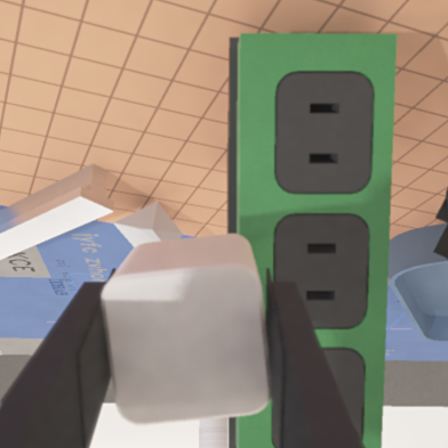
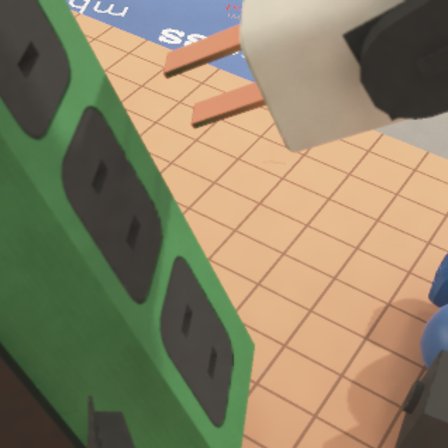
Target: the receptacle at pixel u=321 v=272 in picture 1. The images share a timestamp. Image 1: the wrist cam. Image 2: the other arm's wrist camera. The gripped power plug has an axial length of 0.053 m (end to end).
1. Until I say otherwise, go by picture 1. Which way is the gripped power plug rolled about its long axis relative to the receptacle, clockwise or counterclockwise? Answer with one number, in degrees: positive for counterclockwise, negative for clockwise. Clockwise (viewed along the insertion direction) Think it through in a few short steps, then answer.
Across its tip, its midline runs from [185, 281] to [209, 278]
Matched to the receptacle, that would run from [185, 279] to [210, 279]
So it's rolled about 6° counterclockwise
So: 6
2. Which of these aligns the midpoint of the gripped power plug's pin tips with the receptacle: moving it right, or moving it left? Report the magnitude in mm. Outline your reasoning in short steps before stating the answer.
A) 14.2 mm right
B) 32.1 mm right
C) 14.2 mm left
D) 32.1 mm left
Tip at [197, 279], receptacle at [321, 272]
Gap along the axis ≈ 6.6 mm
Pushed straight in, it lands at [198, 273]
Its miss has a component of 122.7 px left
Scale that way ≈ 3.82 px/mm
Offset = 122.7 / 3.82 = 32.1 mm
So: B
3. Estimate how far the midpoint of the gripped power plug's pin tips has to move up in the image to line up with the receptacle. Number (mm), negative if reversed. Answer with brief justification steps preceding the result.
Tip at [197, 279], receptacle at [321, 272]
Gap along the axis ≈ 6.6 mm
Pushed straight in, it lands at [198, 273]
Its miss has a component of 1.8 px down in the image
Scale that way ≈ 3.73 px/mm
Offset = 1.8 / 3.73 = 0.5 mm
So: 0.5
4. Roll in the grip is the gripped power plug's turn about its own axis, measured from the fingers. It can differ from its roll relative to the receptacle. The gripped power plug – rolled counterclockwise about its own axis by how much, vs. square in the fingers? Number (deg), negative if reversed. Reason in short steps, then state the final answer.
Across its tip, its midline runs from [185, 281] to [209, 278]
Square in the fingers, that would run from [185, 279] to [210, 279]
So it's rolled about 6° counterclockwise
So: 6
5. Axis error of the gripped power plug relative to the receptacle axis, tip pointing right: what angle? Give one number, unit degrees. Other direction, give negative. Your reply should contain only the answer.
0
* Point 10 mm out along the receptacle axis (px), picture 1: [327, 281]
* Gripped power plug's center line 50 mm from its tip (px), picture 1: [188, 342]
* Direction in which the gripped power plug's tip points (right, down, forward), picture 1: [0.00, -0.13, 0.99]
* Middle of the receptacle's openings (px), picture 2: [117, 205]
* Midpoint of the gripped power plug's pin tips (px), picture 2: [179, 92]
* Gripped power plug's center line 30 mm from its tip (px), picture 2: [337, 34]
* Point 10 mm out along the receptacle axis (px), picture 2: [169, 189]
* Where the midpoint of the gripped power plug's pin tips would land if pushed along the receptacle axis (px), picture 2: [149, 103]
